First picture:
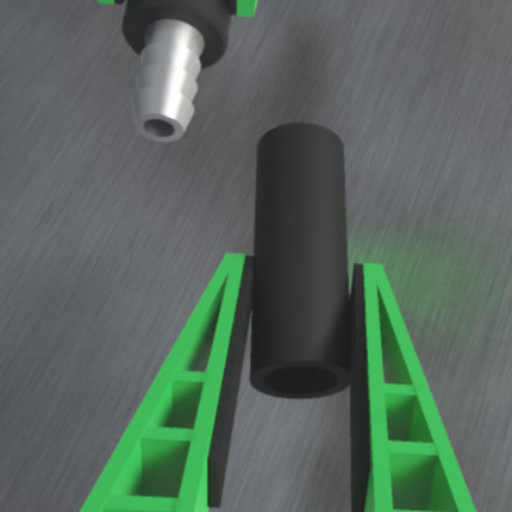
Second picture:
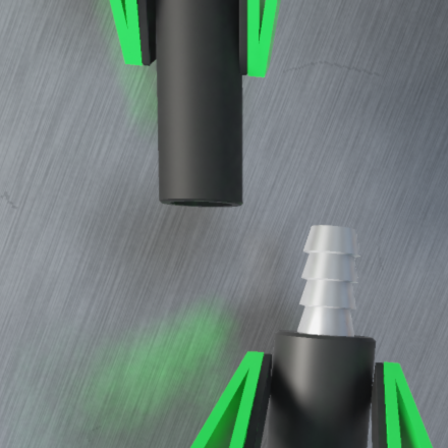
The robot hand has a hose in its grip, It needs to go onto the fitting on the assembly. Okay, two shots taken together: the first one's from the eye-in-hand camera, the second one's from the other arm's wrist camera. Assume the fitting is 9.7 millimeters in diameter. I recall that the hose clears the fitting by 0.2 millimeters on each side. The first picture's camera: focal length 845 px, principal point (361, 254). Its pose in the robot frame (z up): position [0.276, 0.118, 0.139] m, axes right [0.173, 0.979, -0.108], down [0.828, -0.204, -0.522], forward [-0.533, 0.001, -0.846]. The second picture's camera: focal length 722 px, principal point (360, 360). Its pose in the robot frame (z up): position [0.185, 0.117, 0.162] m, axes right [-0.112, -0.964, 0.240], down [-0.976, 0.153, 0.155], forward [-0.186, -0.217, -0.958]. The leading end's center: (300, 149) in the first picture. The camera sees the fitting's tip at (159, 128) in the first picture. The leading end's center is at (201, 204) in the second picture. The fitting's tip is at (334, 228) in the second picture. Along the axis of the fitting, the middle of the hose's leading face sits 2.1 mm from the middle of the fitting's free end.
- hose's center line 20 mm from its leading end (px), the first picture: (300, 260)
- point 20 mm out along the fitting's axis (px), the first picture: (139, 241)
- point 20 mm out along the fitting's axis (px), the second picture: (343, 107)
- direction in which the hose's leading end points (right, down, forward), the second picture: [-0.02, 0.99, 0.13]
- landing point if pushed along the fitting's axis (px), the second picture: (200, 216)
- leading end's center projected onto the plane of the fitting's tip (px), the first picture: (301, 138)

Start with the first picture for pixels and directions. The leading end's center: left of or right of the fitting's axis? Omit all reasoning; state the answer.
right

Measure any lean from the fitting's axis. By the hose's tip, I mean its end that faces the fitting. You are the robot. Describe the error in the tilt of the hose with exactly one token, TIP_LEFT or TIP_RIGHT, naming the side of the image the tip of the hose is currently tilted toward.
TIP_LEFT

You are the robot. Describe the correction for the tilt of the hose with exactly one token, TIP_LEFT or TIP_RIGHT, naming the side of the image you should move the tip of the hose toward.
TIP_RIGHT

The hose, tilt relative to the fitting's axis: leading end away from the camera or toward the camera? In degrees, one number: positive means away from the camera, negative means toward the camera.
4

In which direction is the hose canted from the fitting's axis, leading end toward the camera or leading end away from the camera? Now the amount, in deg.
4° away
